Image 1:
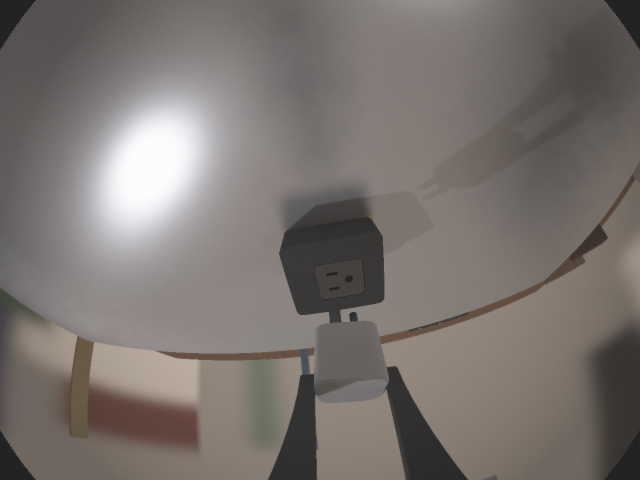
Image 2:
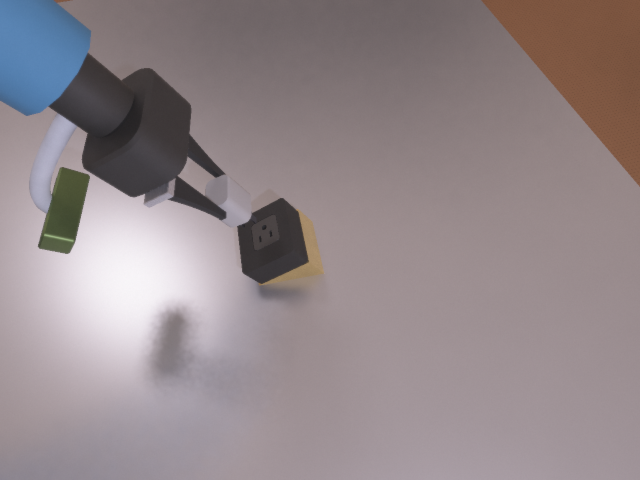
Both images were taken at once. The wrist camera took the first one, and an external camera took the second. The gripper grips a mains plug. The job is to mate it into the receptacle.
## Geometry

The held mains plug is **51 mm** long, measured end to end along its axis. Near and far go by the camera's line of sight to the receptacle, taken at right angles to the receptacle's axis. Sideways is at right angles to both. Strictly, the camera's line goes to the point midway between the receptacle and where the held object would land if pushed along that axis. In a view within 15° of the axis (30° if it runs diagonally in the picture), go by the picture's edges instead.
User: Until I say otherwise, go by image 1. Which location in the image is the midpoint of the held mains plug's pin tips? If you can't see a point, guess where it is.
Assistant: x=343, y=314
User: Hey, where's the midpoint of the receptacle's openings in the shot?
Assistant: x=340, y=280
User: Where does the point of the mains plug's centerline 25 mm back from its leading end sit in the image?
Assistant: x=346, y=348
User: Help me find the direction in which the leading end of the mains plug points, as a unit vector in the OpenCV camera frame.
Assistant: [-0.01, -0.47, 0.88]
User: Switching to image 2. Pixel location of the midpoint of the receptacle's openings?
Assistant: x=264, y=232
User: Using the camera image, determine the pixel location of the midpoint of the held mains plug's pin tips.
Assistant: x=250, y=218
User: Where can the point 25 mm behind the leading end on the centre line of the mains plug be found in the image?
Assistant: x=234, y=206
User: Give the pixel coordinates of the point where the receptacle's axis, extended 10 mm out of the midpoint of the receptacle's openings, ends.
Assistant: x=259, y=227
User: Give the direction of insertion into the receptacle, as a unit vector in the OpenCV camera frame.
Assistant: [0.48, 0.42, 0.77]
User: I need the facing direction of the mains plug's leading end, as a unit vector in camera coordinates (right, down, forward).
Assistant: [0.45, 0.41, 0.80]
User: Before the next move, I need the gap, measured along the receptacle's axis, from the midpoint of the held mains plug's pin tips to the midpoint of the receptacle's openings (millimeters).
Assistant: 29.6
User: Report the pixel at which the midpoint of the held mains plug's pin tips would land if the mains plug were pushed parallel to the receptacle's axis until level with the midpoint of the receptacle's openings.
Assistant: x=268, y=232
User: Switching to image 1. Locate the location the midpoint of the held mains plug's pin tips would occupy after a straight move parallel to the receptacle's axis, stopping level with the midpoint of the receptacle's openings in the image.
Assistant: x=338, y=284
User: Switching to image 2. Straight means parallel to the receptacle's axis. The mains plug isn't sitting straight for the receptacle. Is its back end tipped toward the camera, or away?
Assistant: Toward
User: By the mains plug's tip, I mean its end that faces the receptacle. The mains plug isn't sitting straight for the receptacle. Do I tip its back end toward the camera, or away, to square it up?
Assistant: Away
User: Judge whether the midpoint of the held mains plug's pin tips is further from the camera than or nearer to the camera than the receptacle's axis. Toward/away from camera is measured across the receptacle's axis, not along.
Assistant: nearer
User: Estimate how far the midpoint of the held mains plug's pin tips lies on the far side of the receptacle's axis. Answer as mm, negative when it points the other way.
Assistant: -3.7
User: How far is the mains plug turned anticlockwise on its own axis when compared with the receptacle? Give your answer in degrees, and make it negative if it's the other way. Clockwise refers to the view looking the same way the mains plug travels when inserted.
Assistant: -7
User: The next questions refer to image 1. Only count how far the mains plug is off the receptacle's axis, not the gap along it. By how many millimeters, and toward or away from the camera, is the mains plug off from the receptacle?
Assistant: 3.7 mm away from the camera.
